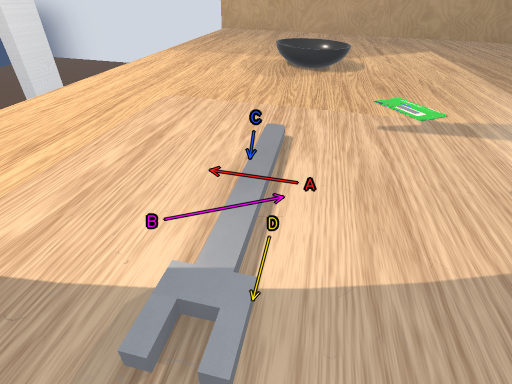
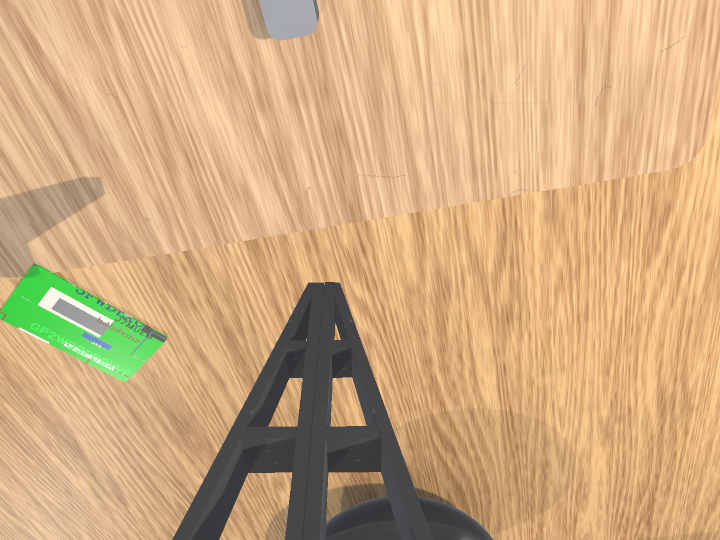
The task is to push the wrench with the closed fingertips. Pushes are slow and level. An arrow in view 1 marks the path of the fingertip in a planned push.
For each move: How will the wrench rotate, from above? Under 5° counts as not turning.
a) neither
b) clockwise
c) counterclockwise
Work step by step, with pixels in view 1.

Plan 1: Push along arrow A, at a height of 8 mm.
Center of mass: (245, 202)
Path: (297, 182) to (210, 170)
Looking along the push, its line passes 34 mm right of the center of mass.
Pushing on the right turns it counterclockwise.
Answer: c
